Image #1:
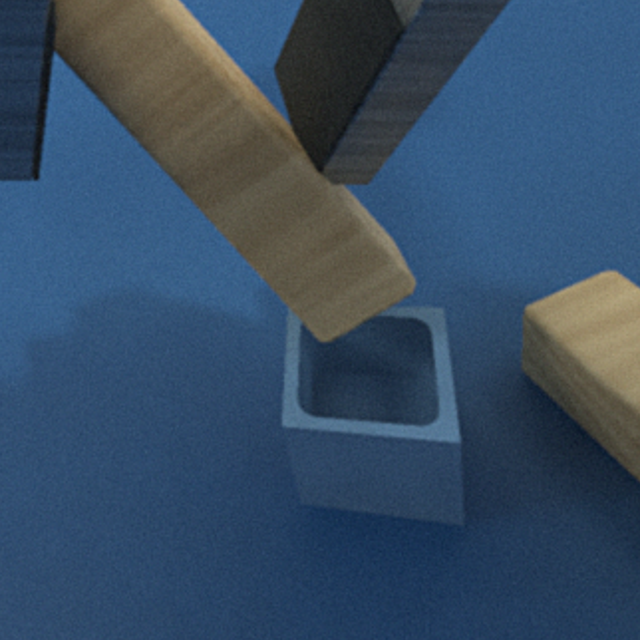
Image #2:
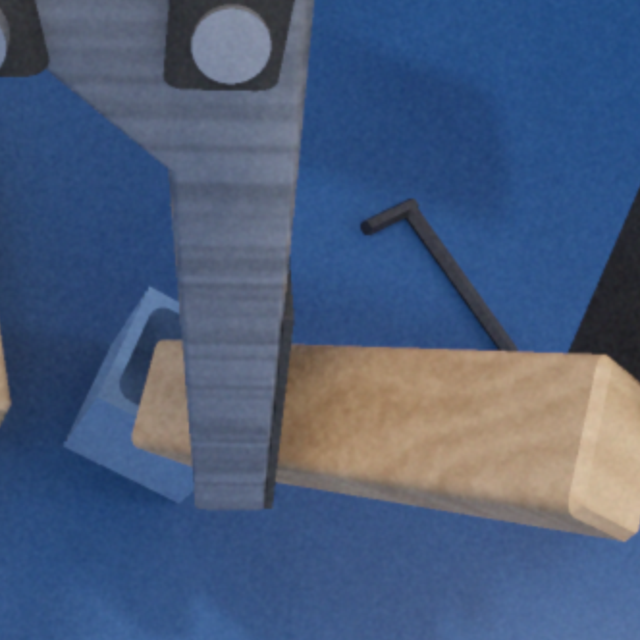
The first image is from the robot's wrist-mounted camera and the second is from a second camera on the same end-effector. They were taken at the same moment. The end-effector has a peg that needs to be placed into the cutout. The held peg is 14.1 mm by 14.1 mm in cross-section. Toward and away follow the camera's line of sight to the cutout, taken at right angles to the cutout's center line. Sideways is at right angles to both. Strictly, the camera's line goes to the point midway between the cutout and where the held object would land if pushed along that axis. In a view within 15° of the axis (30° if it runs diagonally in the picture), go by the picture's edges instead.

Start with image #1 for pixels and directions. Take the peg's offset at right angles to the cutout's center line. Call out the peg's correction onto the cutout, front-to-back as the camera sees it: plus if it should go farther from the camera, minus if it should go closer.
-7.9 mm
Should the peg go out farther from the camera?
No
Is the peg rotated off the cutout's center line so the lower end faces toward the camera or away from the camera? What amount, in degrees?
15° toward
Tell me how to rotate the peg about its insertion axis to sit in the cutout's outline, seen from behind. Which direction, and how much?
Clockwise, 17 degrees
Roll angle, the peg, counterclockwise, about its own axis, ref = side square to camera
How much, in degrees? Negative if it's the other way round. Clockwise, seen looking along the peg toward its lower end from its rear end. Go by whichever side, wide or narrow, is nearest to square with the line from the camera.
-11
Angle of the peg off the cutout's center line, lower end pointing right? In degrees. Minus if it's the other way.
30
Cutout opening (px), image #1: (364, 365)
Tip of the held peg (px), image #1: (361, 293)
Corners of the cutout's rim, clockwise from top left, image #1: (300, 313), (430, 317), (442, 428), (296, 415)
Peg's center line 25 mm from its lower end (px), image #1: (237, 156)
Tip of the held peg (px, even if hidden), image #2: (178, 405)
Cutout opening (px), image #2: (187, 373)
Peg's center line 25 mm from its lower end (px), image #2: (329, 421)
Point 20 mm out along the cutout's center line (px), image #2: (245, 305)
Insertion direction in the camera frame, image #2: [-0.38, 0.35, 0.85]
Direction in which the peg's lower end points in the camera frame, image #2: [-0.70, -0.09, 0.71]
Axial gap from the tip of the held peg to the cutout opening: 4.7 mm
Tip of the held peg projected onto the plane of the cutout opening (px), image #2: (166, 419)
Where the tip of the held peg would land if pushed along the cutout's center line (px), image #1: (364, 316)
